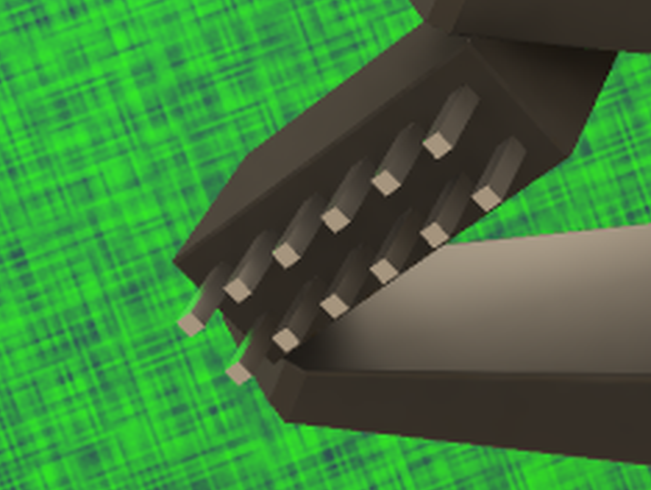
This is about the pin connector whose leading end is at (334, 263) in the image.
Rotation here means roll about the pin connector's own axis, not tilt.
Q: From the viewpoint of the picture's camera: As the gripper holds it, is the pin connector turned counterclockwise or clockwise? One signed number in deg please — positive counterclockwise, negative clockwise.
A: -26

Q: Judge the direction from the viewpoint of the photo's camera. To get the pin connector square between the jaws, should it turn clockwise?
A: no

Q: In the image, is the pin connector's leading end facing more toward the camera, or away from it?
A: toward

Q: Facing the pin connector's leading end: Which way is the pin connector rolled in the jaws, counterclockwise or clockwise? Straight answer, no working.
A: clockwise
